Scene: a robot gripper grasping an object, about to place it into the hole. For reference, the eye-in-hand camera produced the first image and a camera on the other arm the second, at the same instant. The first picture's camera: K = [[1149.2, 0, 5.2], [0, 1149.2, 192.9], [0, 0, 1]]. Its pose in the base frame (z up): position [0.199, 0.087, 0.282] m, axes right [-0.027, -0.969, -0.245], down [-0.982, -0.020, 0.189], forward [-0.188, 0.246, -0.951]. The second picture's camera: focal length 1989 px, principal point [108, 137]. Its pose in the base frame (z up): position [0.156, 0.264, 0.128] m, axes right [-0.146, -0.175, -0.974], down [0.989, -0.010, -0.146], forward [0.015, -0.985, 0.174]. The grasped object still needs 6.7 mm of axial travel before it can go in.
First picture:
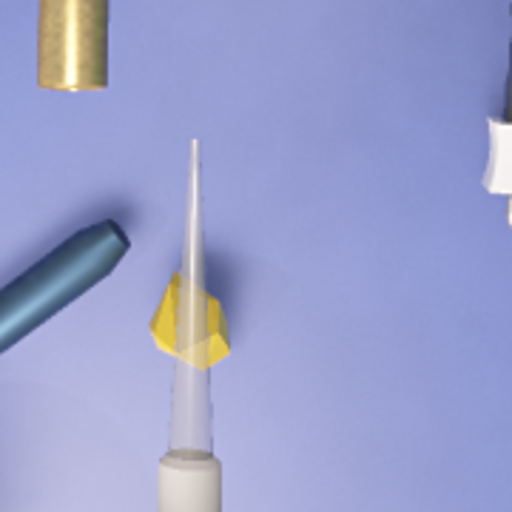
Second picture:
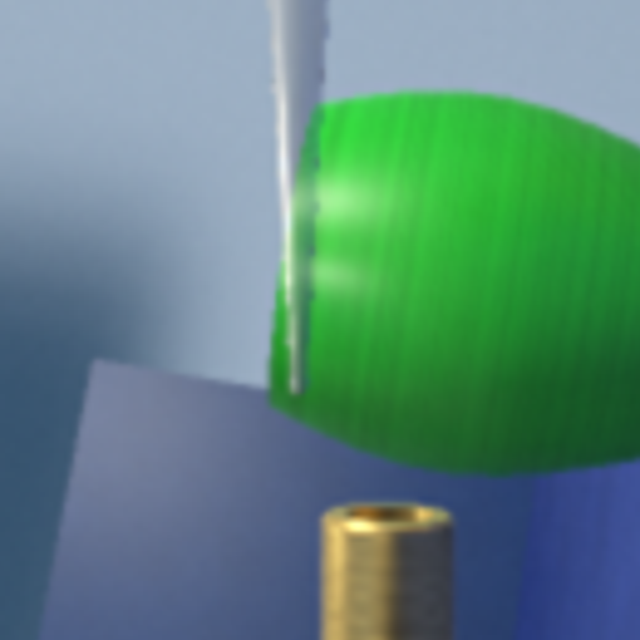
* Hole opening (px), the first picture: [72, 89]
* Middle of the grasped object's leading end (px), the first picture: [195, 139]
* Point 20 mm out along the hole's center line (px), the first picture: [70, 236]
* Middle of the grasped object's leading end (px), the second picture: [299, 392]
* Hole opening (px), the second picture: [389, 514]
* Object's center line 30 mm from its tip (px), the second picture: [298, 30]
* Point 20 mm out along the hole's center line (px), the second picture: [388, 241]
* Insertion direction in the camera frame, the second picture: [0.00, 1.00, -0.01]
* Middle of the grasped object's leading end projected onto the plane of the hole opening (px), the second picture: [299, 474]
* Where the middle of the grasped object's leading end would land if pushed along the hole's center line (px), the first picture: [196, 85]

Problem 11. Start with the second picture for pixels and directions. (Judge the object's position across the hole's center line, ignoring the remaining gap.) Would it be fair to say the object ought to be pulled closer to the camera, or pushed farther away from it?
pulled

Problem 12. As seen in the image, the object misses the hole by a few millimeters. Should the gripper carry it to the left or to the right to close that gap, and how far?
To the right, 7 mm

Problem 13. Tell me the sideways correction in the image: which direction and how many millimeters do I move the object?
Right, 7 mm
